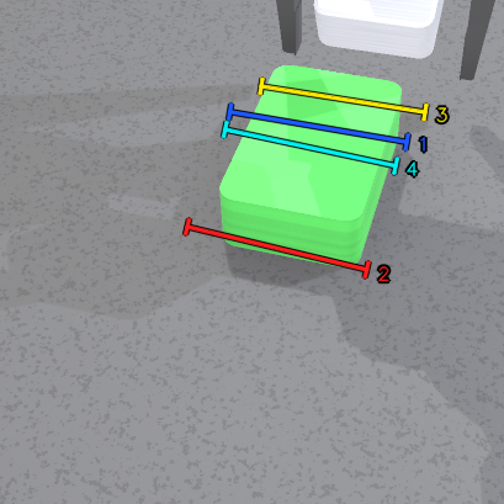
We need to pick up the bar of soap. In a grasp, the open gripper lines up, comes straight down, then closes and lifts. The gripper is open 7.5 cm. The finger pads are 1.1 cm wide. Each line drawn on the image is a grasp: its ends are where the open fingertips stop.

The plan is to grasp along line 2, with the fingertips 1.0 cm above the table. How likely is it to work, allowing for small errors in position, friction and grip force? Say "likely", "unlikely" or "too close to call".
unlikely
